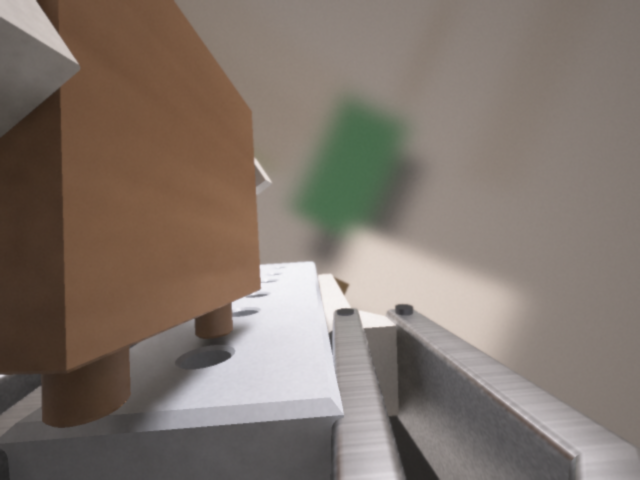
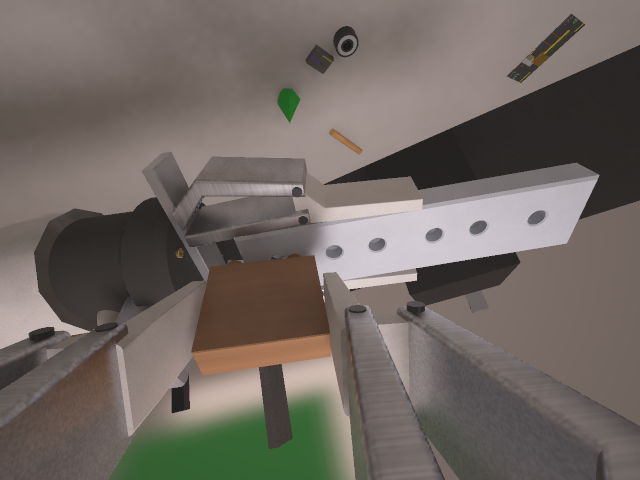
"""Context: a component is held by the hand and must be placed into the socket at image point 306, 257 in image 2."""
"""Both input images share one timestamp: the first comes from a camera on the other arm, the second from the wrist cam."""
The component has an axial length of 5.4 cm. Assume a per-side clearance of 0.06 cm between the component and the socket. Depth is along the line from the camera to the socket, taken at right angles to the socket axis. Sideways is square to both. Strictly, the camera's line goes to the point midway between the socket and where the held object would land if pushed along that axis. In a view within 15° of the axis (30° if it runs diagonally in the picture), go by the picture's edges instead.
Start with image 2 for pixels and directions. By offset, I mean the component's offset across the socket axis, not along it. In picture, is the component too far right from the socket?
No

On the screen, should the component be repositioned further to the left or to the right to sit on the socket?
It should be repositioned further to the right.

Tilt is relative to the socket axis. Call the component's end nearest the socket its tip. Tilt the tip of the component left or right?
Right

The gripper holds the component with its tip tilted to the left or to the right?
The tip is tilted to the left.

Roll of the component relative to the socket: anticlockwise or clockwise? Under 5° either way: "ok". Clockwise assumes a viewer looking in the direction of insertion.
clockwise

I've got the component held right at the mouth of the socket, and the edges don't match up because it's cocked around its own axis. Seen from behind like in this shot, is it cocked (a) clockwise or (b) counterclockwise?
a

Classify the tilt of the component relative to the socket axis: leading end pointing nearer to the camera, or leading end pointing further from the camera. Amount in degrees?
further, 1°
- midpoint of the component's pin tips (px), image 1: (171, 360)
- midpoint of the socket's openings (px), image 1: (228, 328)
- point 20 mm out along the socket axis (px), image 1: (222, 245)
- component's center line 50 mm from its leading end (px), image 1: (160, 66)
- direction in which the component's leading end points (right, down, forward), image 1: [0.06, 1.00, -0.05]
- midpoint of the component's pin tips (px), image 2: (265, 261)
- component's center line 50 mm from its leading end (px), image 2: (265, 346)
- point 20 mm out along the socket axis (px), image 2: (307, 284)
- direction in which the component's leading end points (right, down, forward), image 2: [-0.15, -0.59, 0.79]
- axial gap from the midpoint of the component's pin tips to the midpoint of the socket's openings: 2.1 mm
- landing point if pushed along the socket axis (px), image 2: (265, 259)
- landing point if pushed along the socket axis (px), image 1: (172, 372)

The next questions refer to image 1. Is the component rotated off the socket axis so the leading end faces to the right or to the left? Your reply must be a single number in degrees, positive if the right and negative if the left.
-1
